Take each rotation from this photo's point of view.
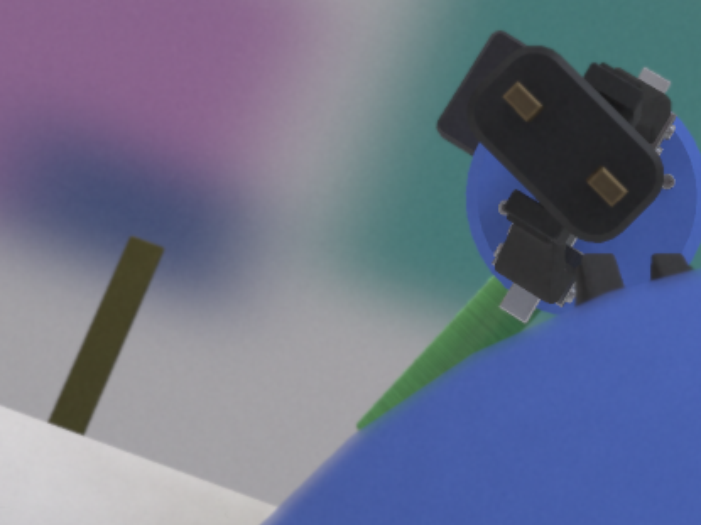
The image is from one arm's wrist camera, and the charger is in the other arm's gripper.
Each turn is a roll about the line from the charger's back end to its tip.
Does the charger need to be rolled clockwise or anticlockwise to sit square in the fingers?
anticlockwise
